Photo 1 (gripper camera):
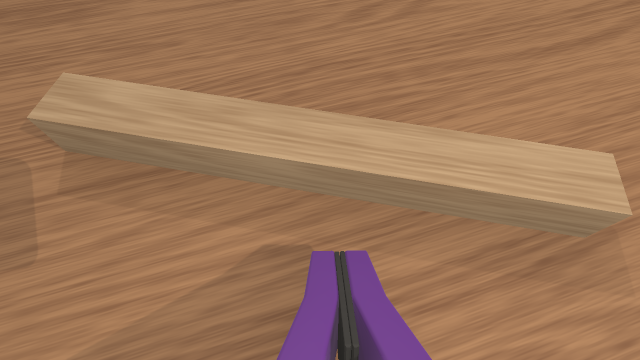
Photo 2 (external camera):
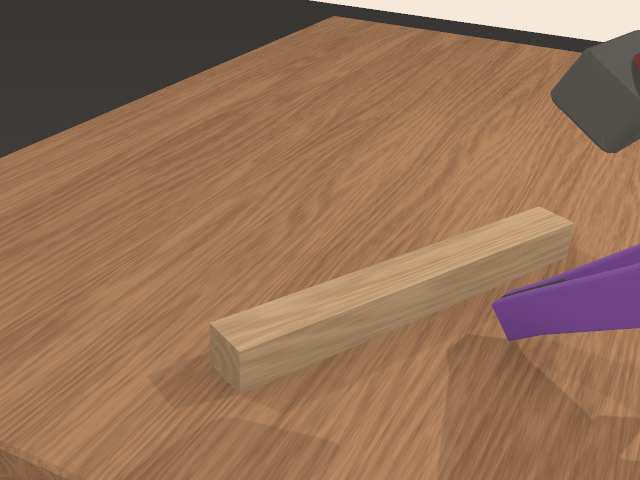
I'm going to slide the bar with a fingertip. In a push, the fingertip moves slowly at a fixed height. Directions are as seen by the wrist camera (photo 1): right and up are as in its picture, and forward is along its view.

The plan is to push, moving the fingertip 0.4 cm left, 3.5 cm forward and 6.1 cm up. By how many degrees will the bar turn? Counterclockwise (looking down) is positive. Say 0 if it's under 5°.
15

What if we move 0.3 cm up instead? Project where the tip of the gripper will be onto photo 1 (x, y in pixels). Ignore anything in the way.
[338, 265]
